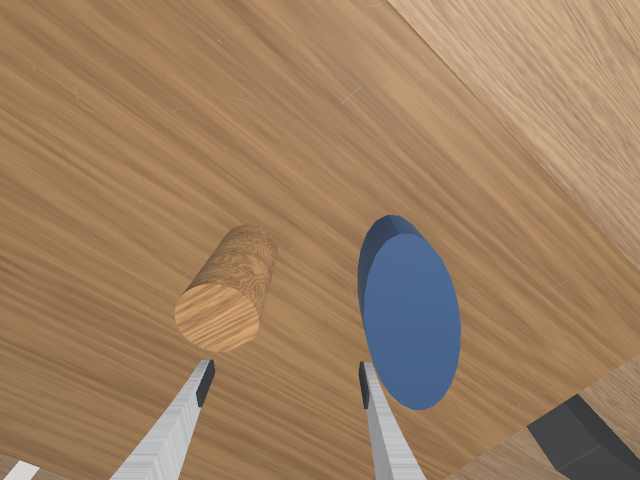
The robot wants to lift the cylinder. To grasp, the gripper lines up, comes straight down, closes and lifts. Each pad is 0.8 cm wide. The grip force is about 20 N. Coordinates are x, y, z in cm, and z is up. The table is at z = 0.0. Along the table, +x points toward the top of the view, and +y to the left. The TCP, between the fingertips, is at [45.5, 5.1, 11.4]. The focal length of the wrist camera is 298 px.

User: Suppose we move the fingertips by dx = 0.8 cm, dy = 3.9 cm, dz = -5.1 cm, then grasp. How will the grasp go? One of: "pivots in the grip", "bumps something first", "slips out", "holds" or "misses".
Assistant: holds

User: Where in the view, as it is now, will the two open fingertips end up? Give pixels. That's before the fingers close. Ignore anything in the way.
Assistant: [174, 290] and [285, 293]

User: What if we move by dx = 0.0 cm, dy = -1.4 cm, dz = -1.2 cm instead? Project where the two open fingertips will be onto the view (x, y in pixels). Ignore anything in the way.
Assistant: [251, 346] and [384, 348]

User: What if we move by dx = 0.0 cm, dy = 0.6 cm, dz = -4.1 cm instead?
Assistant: [225, 311] and [339, 313]
